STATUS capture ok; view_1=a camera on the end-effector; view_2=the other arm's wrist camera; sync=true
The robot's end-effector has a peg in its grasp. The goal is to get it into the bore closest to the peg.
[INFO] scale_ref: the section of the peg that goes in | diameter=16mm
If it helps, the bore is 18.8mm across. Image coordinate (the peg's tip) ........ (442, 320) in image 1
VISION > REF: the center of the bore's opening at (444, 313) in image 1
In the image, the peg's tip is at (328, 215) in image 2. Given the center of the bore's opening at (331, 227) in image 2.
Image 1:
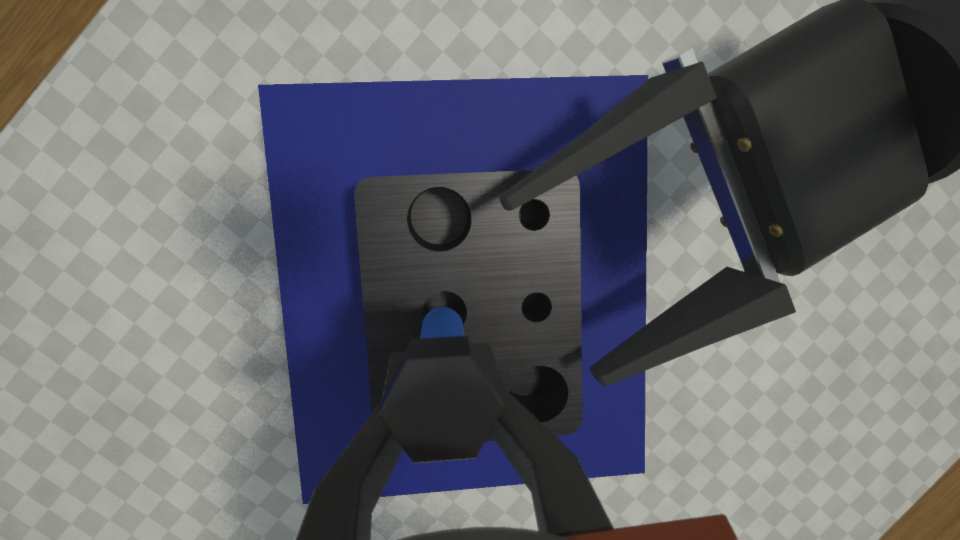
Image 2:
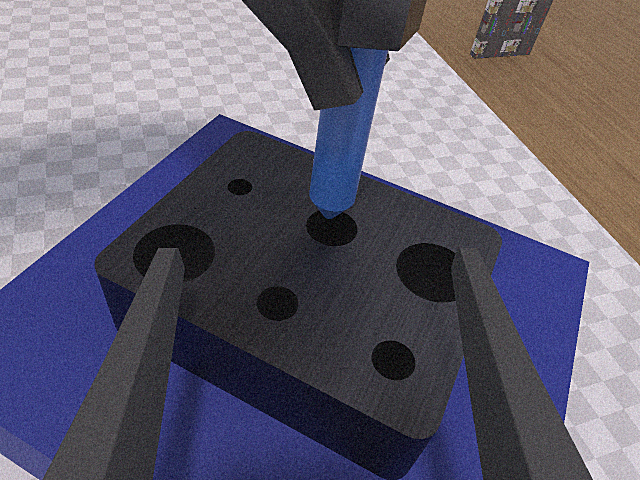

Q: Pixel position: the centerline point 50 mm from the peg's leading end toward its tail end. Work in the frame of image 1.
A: (442, 360)
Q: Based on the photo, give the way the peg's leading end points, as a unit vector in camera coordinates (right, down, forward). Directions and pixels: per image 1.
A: [-0.07, -0.15, 0.99]
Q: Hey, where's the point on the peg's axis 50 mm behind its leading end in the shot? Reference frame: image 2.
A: (350, 90)
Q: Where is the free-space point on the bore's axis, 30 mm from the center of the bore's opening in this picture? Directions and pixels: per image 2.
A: (343, 161)
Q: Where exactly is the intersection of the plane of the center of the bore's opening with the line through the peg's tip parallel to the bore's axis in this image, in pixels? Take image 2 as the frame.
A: (327, 222)
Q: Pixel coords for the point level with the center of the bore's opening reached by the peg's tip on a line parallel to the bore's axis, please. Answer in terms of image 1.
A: (442, 318)
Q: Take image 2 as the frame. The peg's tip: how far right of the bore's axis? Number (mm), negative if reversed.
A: -2
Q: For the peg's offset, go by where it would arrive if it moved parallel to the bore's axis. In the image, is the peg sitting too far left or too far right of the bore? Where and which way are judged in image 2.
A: Left
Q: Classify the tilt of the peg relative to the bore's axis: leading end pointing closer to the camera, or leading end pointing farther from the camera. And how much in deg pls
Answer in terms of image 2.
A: Closer, 1°
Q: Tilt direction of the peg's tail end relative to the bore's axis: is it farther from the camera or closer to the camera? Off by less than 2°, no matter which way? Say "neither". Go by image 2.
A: neither
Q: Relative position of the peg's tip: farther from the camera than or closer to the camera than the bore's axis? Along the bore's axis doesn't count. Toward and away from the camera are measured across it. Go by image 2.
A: Farther
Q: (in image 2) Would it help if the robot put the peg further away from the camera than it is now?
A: No
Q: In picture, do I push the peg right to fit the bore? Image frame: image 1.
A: Yes
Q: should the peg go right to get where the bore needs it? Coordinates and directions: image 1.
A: yes
